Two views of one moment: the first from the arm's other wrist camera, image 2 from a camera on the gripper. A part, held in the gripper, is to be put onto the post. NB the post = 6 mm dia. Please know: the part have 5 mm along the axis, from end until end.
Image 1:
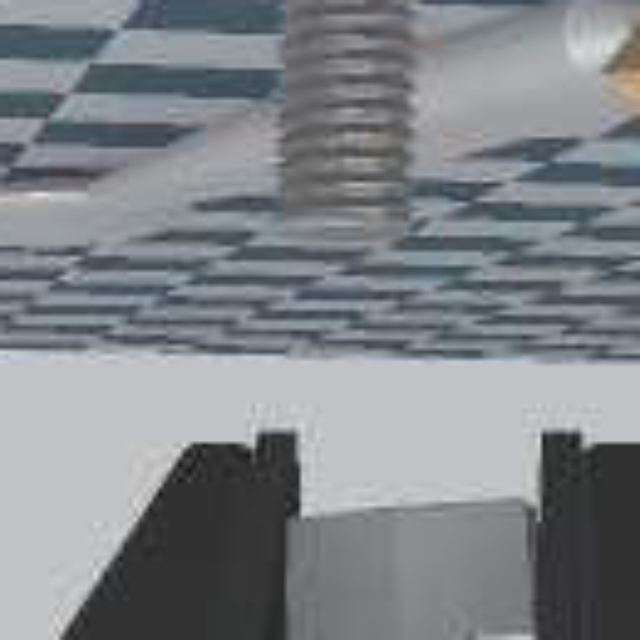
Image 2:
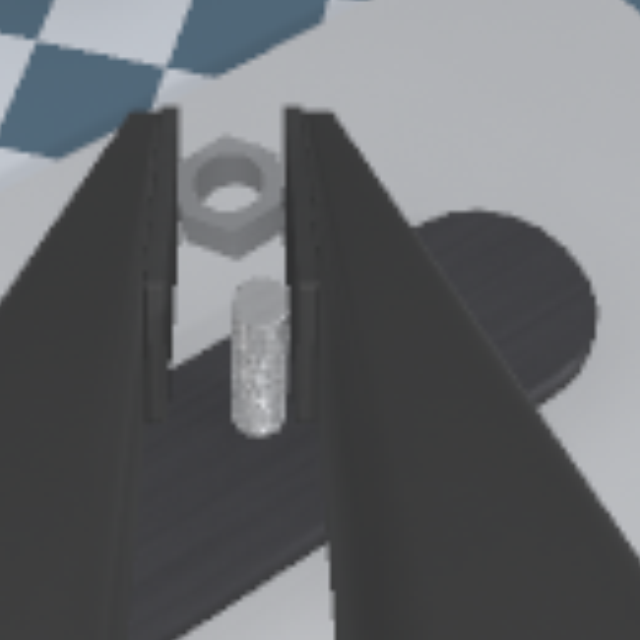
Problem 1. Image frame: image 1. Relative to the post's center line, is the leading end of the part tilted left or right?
left

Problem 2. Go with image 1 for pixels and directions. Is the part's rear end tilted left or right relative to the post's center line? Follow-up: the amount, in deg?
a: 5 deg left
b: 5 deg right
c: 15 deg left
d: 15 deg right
b

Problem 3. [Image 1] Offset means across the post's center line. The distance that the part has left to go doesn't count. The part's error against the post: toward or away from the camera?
Away

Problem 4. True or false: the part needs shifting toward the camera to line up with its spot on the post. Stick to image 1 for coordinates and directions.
True
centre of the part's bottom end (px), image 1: [411, 510]
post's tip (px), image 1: [343, 234]
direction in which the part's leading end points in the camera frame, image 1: [-0.09, -0.94, 0.32]
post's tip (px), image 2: [261, 301]
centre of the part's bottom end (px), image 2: [233, 213]
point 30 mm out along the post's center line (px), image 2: [266, 115]
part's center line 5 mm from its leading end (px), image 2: [229, 183]
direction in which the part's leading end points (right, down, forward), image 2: [0.09, 0.59, 0.81]
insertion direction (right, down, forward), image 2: [0.00, 0.59, 0.81]
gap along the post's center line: 10.5 mm
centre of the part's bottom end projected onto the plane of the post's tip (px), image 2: [233, 272]
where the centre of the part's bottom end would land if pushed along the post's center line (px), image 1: [416, 243]

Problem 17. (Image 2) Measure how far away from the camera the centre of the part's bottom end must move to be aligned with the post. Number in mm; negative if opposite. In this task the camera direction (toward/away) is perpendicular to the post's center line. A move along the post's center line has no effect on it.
-3.3

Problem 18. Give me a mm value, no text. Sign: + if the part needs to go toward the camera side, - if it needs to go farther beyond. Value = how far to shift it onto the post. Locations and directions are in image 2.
3.3
